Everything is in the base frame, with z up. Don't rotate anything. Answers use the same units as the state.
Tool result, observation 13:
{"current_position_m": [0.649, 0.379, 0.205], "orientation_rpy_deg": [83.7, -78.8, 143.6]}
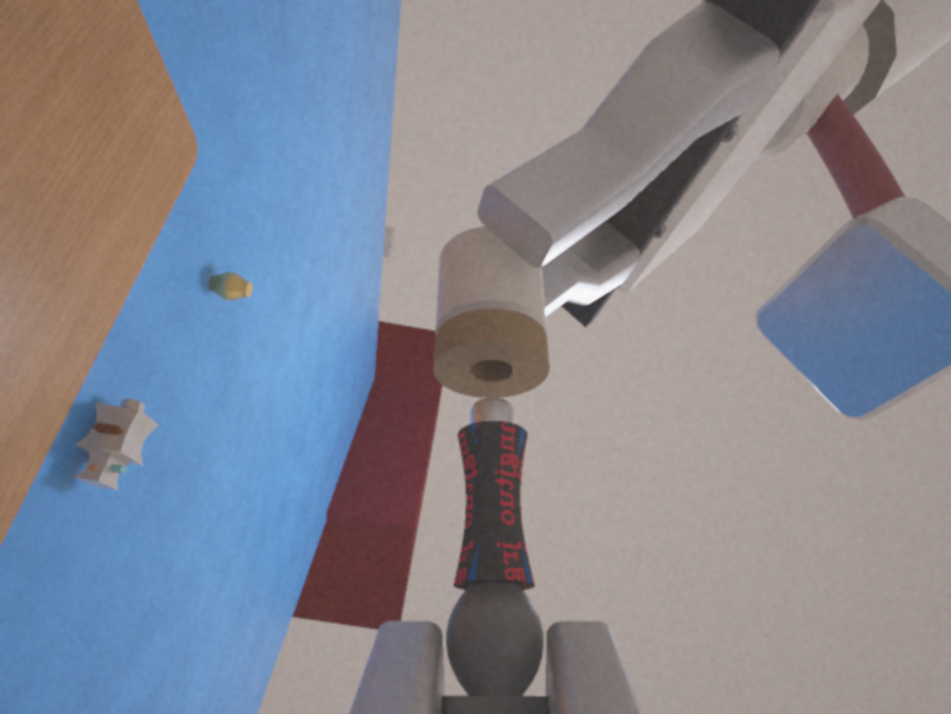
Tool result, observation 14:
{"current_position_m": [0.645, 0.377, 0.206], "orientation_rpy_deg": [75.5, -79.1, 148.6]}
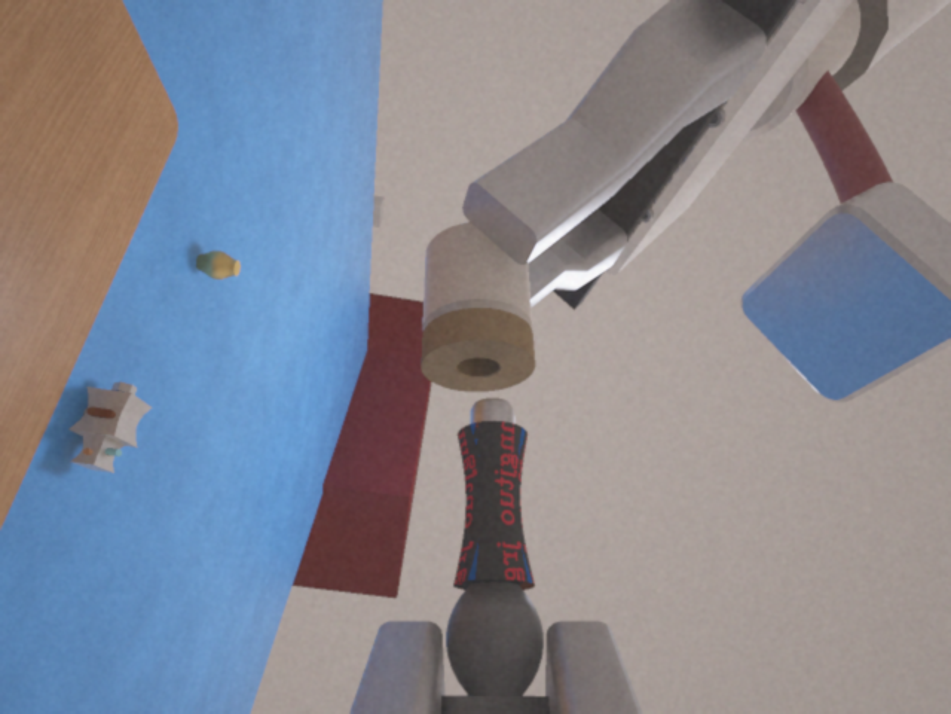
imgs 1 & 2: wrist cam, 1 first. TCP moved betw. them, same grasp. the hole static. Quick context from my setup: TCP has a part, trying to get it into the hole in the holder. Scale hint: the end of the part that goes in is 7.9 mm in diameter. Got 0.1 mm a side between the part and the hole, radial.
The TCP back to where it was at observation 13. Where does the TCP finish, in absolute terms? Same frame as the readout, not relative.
[0.649, 0.379, 0.205]

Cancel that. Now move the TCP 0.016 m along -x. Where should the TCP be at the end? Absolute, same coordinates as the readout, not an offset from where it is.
[0.629, 0.377, 0.206]

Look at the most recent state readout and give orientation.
[75.5, -79.1, 148.6]
